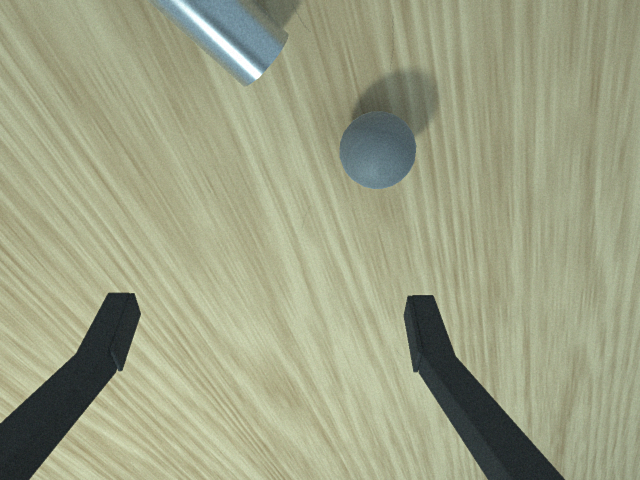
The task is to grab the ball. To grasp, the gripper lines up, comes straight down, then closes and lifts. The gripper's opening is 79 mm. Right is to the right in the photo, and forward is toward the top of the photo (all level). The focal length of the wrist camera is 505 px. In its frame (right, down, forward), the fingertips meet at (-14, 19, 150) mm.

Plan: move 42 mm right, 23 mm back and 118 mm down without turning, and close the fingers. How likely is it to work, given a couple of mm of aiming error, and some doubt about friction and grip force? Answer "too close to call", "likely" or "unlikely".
too close to call
